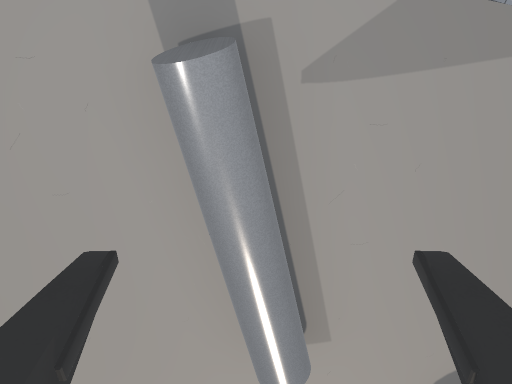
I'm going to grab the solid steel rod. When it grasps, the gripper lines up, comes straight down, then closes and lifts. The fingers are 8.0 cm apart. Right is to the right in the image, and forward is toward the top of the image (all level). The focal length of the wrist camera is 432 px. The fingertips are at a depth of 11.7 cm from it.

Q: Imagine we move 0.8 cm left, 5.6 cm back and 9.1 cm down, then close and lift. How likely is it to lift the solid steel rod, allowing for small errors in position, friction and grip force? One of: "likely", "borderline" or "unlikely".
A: borderline
